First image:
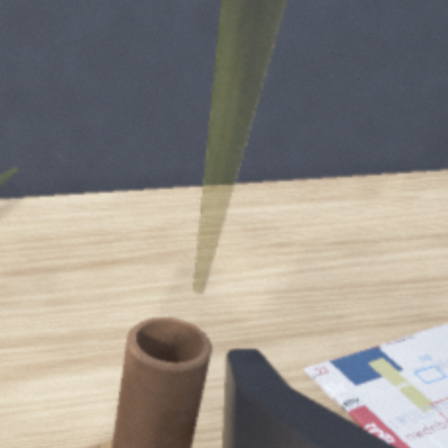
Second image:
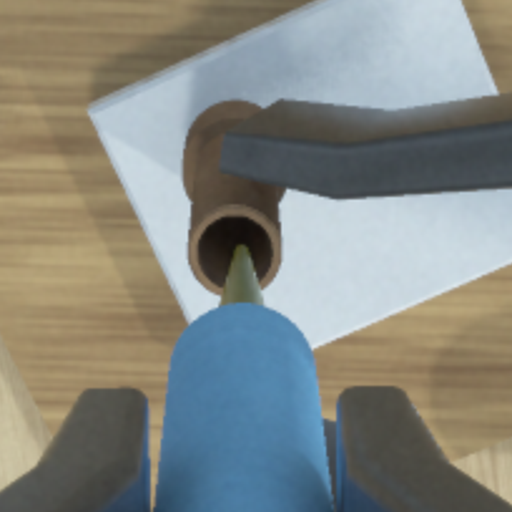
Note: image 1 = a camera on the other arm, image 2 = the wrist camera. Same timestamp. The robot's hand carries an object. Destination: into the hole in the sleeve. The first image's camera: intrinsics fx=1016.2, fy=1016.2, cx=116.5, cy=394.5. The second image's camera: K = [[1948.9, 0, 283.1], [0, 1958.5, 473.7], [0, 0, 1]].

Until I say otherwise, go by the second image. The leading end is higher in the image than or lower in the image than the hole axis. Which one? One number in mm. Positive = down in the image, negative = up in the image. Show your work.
Leading end at (241, 251), hole at (234, 253)
Gap along the axis ≈ 9.1 mm
Pushed straight in, it lands at (241, 233)
Its miss has a component of 19.2 px up in the image
Scale that way ≈ 7.92 px/mm
Offset = 19.2 / 7.92 = 2.4 mm
Final answer: -2.4
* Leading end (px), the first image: (198, 290)
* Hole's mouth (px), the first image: (170, 341)
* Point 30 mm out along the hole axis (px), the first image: (204, 142)
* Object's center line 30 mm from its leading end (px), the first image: (240, 72)
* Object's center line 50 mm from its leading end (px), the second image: (242, 379)
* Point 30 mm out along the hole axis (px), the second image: (234, 319)
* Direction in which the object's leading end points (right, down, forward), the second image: [-0.02, -0.35, 0.94]
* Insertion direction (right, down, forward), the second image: [-0.02, -0.35, 0.94]
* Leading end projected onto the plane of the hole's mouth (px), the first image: (188, 344)
